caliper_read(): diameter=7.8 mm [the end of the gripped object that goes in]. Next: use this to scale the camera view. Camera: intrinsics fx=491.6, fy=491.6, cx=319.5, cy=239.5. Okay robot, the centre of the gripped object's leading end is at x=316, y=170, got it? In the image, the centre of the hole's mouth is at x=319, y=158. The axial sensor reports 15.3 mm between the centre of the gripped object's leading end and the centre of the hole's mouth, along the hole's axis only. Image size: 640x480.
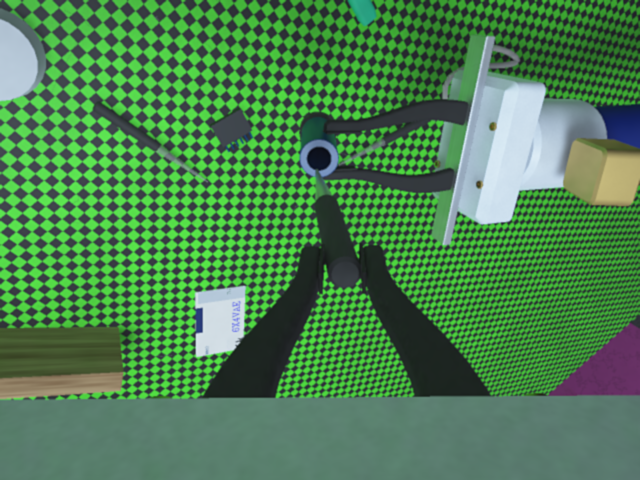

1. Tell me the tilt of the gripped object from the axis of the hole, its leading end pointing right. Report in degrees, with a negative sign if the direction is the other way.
-3
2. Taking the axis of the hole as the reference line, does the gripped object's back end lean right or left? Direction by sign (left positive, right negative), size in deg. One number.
-3
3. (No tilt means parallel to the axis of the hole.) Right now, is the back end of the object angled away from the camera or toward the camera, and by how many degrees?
Toward the camera, 3 degrees
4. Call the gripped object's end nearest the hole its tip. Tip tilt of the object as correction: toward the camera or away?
As correction, the tip should be tilted 3° toward the camera.
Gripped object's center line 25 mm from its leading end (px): x=320, y=184
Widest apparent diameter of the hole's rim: 25 px
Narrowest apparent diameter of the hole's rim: 24 px
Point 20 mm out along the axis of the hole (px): x=319, y=170
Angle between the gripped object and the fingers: 6°
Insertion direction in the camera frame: [-0.01, -0.42, 0.91]
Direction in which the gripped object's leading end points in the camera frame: [-0.07, -0.37, 0.93]
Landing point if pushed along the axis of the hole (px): x=316, y=161
